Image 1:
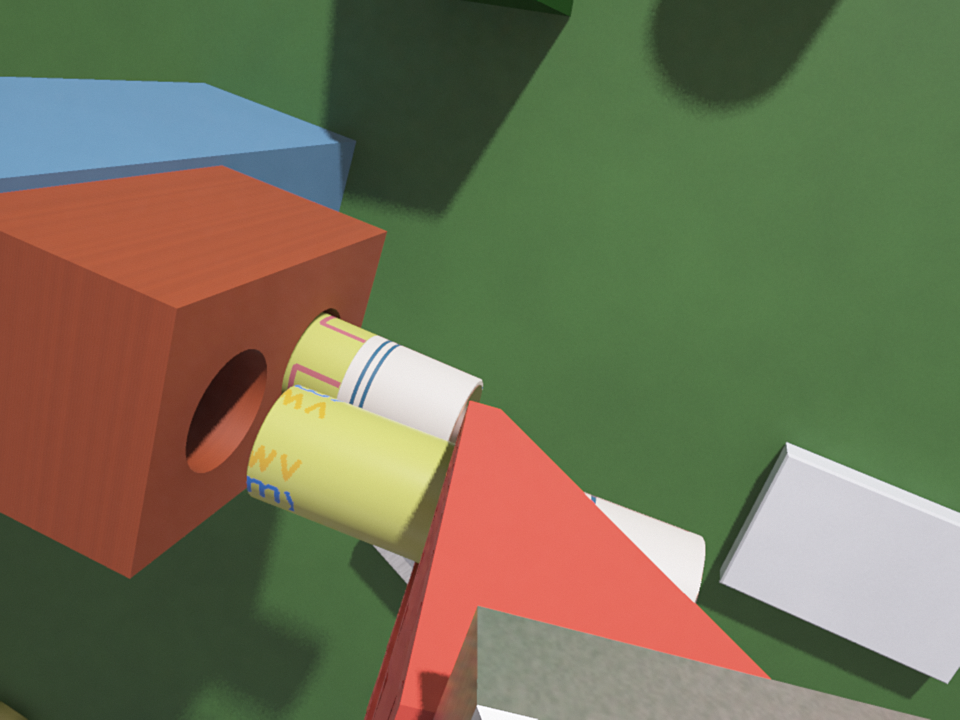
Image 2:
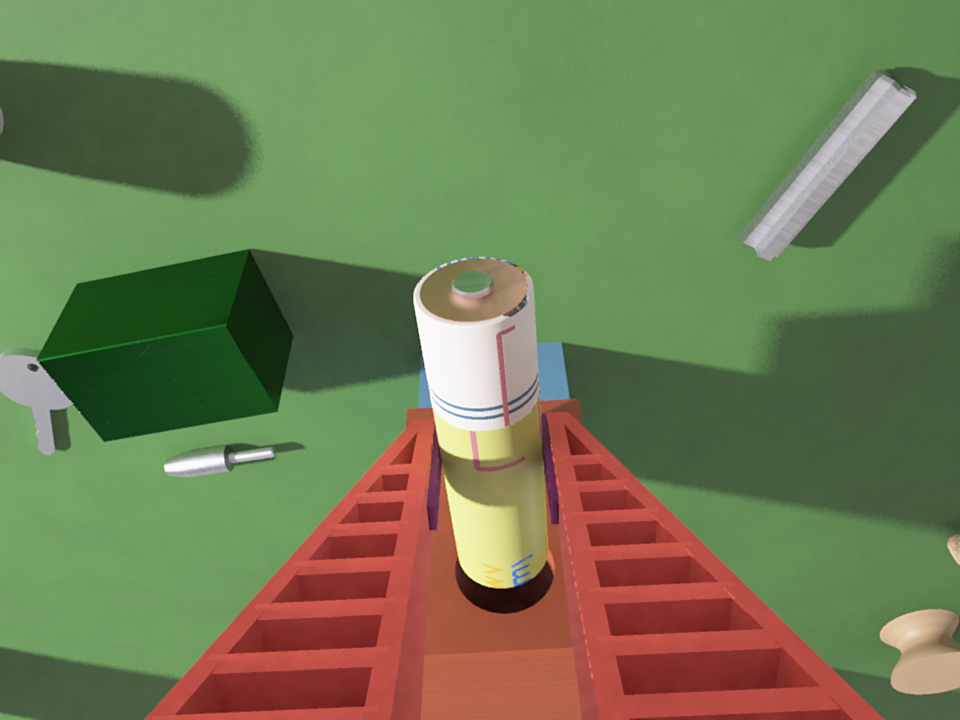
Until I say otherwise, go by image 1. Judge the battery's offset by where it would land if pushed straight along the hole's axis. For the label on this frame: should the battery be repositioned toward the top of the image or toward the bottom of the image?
Top
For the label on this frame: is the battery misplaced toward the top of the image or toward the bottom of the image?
Bottom
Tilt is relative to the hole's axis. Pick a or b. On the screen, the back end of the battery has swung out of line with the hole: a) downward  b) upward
b
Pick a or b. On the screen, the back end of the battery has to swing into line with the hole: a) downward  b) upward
a
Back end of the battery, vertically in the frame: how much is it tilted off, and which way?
3°, up
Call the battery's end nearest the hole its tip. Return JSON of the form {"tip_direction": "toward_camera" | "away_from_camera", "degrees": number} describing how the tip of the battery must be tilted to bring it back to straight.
{"tip_direction": "away_from_camera", "degrees": 2}
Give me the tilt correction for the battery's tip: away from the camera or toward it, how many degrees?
Away from the camera, 2°
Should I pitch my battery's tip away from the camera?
Yes.
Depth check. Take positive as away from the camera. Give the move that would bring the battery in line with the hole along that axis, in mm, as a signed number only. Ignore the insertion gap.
+1.6
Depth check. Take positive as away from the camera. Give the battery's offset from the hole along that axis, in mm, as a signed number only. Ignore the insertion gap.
-1.6
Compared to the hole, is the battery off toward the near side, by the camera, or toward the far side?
Toward the near side, 1.6 mm.
